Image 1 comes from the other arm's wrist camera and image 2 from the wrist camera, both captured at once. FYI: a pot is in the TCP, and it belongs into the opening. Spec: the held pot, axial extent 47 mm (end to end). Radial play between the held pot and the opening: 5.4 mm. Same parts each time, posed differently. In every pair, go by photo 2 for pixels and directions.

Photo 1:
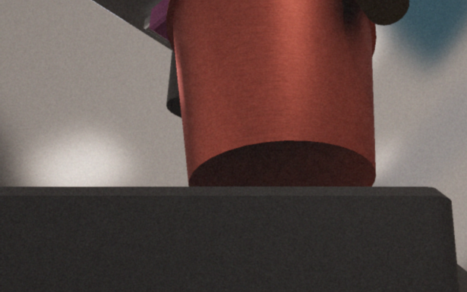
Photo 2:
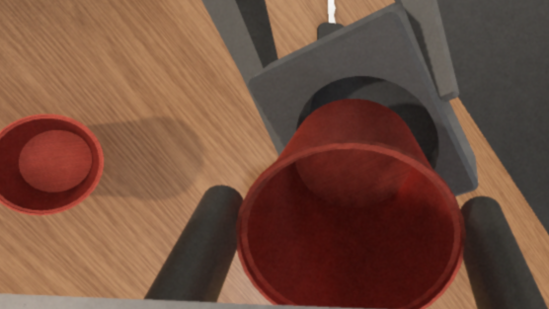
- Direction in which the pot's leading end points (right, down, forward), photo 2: [0.02, -0.39, 0.92]

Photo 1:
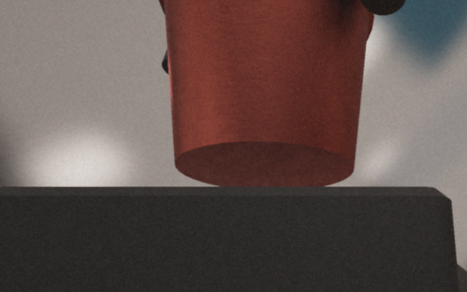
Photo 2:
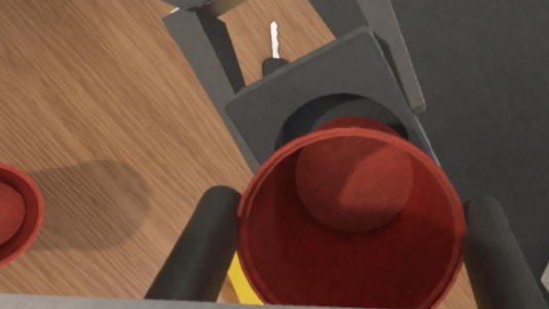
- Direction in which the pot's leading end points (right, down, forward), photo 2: [0.02, -0.20, 0.98]

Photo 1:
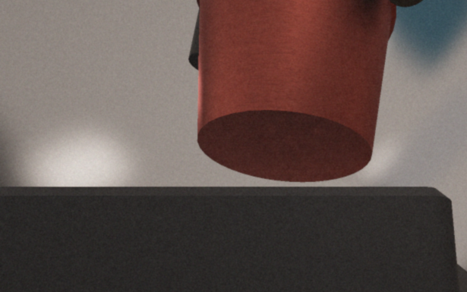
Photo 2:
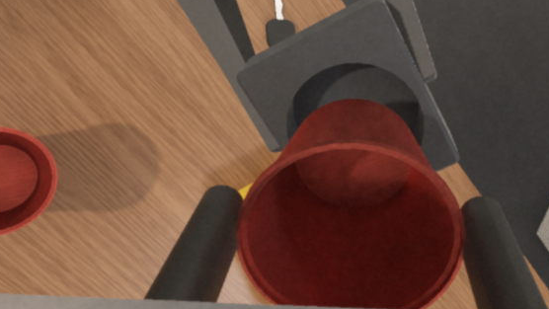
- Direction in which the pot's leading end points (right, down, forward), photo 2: [0.02, -0.39, 0.92]

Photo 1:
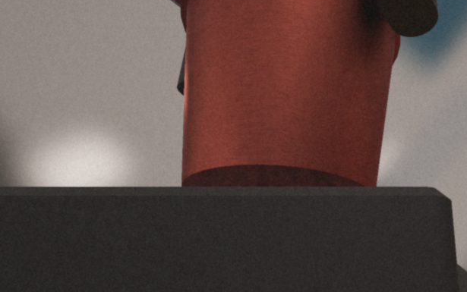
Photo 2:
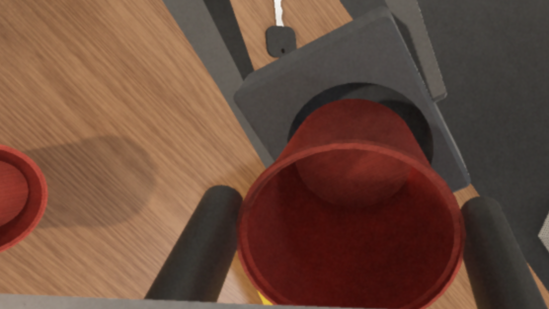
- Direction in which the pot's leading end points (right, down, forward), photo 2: [0.02, -0.39, 0.92]

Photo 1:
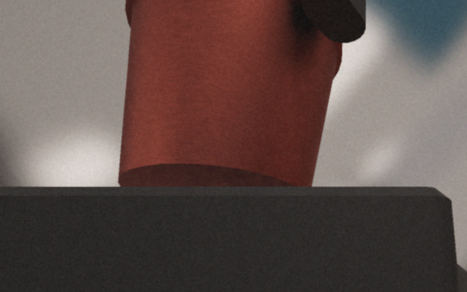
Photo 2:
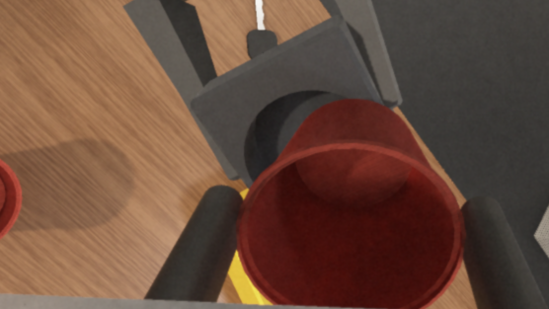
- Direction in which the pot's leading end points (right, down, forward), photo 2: [0.02, -0.39, 0.92]
